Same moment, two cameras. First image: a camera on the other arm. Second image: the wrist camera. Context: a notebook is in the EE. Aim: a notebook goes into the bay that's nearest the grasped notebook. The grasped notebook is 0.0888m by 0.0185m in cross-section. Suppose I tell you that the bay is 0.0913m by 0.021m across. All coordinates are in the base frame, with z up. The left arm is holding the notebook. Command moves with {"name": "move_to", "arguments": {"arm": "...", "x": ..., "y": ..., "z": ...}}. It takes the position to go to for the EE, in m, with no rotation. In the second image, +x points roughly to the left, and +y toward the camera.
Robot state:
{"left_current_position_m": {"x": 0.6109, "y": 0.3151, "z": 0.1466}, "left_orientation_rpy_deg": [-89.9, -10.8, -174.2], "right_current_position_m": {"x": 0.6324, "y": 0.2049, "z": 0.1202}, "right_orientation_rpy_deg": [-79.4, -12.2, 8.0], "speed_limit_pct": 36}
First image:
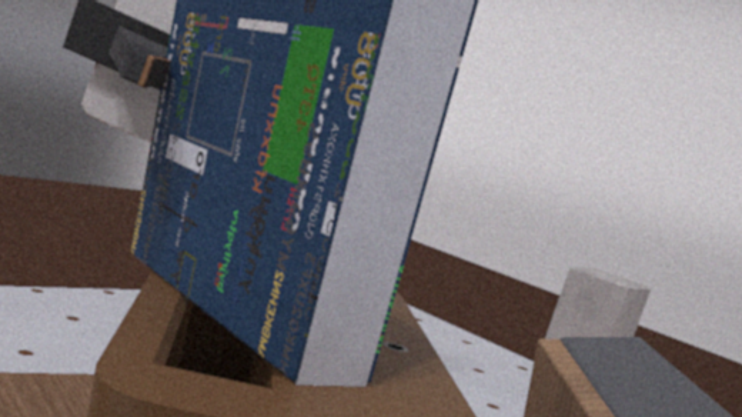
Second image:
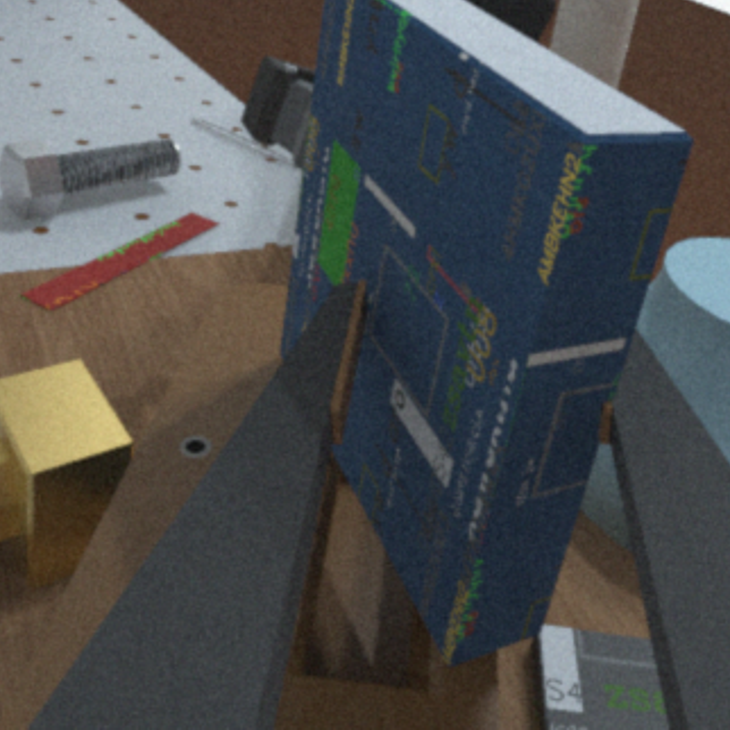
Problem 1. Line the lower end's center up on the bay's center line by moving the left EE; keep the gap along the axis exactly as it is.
{"name": "move_to", "arguments": {"arm": "left", "x": 0.6106, "y": 0.3150, "z": 0.1466}}
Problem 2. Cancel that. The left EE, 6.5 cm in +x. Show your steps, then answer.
Now at {"x": 0.6109, "y": 0.3151, "z": 0.1466}
Move by {"x": 0.0650, "y": 0.0000, "z": 0.0000}
x: 0.6109 + 0.0650 = 0.6759
y: 0.3151 + 0.0000 = 0.3151
z: 0.1466 + 0.0000 = 0.1466
So: {"name": "move_to", "arguments": {"arm": "left", "x": 0.6759, "y": 0.3151, "z": 0.1466}}
